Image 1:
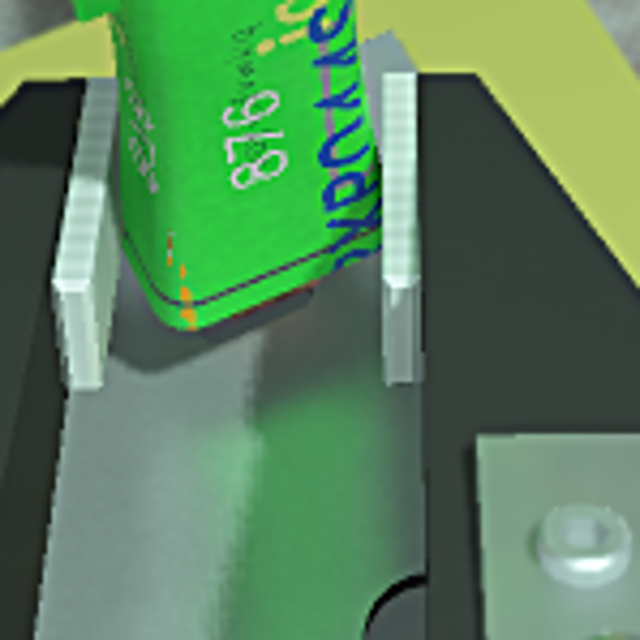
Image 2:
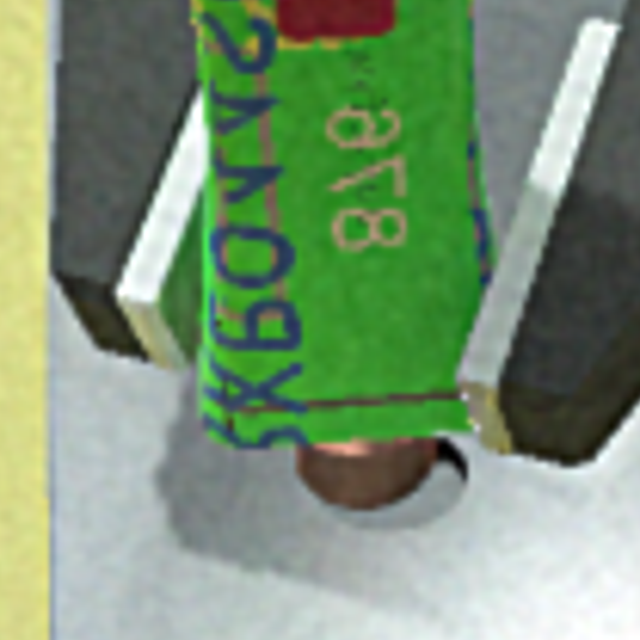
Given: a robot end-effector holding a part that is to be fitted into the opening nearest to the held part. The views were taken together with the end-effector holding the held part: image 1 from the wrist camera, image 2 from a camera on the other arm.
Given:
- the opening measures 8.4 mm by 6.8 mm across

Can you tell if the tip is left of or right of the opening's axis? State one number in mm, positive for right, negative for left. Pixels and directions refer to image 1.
1.2
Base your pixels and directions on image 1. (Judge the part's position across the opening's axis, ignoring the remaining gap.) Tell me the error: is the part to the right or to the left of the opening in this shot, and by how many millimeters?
To the right, 1.2 millimeters
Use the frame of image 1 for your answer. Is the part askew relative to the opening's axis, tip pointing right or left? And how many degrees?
0 deg
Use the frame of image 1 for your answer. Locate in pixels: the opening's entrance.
(245, 293)
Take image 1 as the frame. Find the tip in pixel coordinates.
(262, 278)
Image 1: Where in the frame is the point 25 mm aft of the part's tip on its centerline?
(237, 54)
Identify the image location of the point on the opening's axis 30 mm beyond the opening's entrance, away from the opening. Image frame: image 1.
(213, 20)
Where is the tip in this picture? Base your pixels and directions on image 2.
(365, 463)
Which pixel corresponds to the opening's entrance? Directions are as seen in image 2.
(390, 475)
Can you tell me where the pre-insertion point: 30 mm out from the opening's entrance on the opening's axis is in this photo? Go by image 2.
(359, 13)
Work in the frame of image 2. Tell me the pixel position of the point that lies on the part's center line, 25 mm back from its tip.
(338, 83)
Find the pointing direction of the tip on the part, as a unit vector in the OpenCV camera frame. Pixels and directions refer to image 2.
[0.00, 0.68, 0.73]
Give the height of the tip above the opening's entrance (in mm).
1.0 mm
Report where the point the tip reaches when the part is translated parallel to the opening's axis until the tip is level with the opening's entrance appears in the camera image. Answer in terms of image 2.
(366, 477)
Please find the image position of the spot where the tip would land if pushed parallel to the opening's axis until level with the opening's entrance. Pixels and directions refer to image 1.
(263, 286)
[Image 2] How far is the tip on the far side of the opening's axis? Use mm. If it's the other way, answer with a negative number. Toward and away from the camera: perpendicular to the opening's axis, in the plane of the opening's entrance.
0.0
